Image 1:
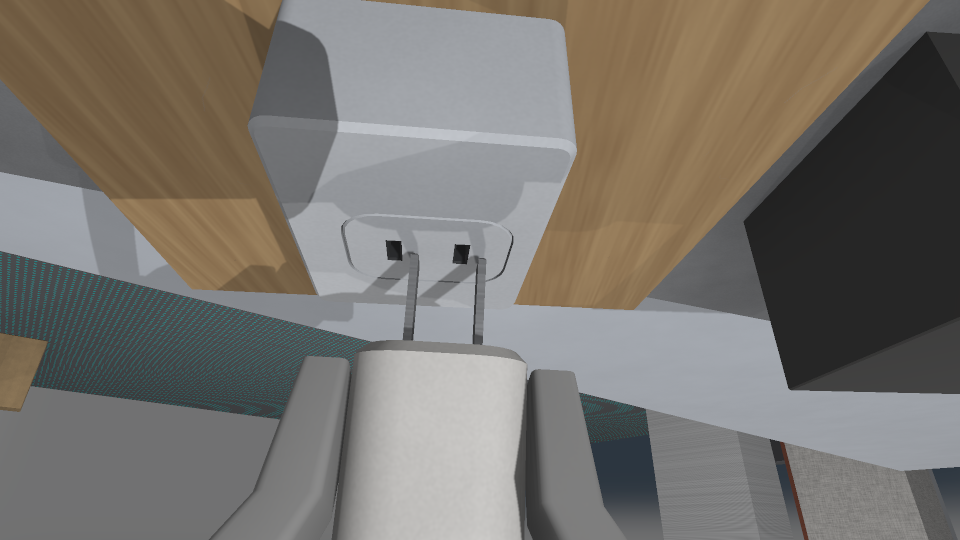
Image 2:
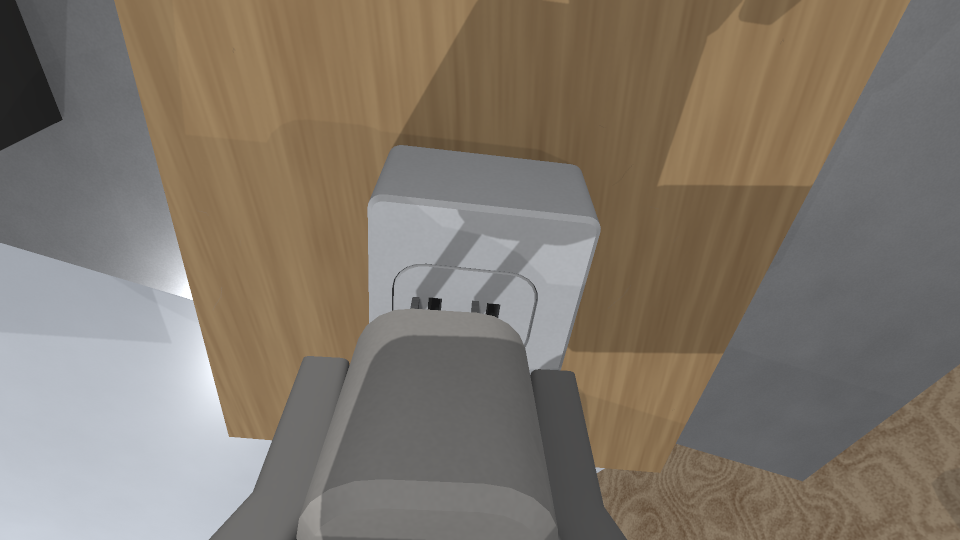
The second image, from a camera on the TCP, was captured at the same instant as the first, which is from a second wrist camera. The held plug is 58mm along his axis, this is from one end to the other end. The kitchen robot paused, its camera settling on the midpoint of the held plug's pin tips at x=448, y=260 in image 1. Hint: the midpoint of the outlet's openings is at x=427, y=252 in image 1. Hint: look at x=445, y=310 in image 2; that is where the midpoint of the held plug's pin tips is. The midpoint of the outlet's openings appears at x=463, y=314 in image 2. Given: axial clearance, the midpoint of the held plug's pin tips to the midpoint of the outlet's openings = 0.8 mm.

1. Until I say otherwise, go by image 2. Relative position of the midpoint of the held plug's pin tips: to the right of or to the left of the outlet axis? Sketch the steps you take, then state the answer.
Leading end at x=445, y=310, outlet at x=463, y=314
Gap along the axis ≈ 0.8 mm
Pushed straight in, it lands at x=445, y=308
Its miss has a component of 18.3 px to the left
Scale that way ≈ 4.57 px/mm
Offset = 18.3 / 4.57 = 4.0 mm
So: left

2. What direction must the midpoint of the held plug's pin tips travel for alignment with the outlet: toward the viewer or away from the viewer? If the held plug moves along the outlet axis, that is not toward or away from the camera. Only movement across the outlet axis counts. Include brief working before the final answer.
Image 2: leading end at x=445, y=310, outlet at x=463, y=314
Image 1: leading end at x=448, y=260, outlet at x=427, y=252
Let g be the gap along the axis, d the offset away from image 2's camera, and s the offset to the right in image 2
s ≈ -4.0 mm
In image 2 it looks -0.6 mm out along the axis: 0.64 g + 0.76 d + 0.02 s = -0.6
In image 1 it looks 1.2 mm out along the axis: 0.87 g - 0.48 d + 0.01 s = 1.2
Solving: g = 0.7 mm, d = -1.3 mm
So: away

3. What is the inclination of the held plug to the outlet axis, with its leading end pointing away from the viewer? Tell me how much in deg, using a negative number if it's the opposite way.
9

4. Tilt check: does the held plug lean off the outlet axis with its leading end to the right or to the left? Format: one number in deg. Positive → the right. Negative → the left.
-2

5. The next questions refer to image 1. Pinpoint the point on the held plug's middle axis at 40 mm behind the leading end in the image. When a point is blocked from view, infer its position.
x=433, y=483

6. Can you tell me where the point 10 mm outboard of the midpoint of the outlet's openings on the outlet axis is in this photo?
x=425, y=300

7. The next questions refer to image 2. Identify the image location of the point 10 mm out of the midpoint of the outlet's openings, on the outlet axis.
x=460, y=346

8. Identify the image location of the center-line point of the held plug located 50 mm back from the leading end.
x=431, y=507

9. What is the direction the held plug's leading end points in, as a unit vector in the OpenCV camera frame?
[-0.03, -0.44, 0.90]

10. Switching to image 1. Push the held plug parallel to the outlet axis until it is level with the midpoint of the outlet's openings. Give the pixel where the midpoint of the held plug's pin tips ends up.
x=448, y=256

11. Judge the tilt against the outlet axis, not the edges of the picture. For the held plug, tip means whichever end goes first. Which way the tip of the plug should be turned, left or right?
It should be turned to the left.

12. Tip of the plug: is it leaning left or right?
Right.

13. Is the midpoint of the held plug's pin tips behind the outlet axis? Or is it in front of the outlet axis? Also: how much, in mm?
behind, 1.3 mm

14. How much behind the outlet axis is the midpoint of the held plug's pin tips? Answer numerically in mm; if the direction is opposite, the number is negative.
1.3
